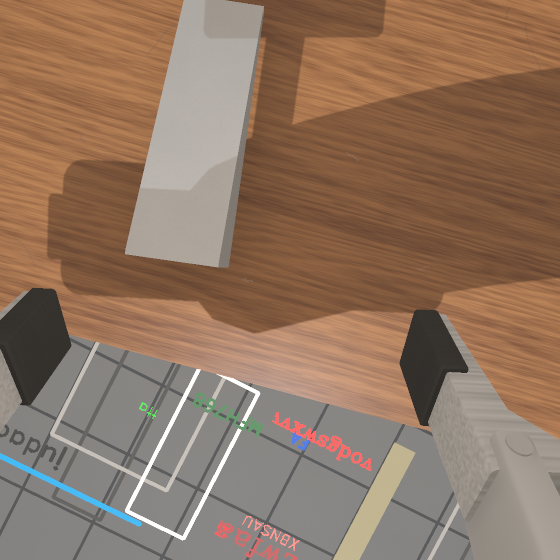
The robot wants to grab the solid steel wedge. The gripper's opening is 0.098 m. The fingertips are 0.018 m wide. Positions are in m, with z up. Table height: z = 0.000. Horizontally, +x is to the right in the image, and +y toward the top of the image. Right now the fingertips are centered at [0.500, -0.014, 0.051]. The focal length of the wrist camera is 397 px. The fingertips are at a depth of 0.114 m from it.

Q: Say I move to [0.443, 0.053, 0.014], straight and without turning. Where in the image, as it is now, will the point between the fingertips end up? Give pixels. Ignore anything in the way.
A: [94, 135]

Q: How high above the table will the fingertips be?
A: 0.014 m

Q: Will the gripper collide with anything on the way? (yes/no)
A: yes
